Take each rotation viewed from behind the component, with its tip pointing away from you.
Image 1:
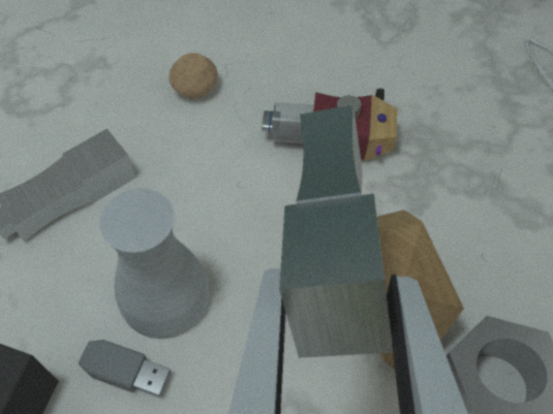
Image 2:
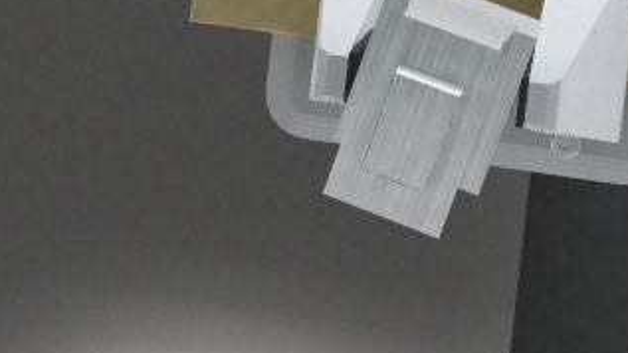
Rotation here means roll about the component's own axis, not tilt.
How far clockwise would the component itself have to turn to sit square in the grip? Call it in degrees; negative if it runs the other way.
13

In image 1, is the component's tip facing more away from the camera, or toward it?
away
